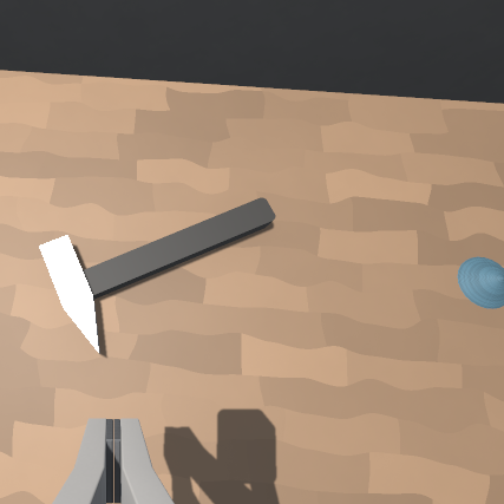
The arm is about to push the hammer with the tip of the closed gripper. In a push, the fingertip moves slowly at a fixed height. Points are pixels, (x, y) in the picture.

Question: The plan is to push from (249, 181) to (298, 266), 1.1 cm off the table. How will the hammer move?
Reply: It slides, and turns clockwise by about 25° (seen from above).
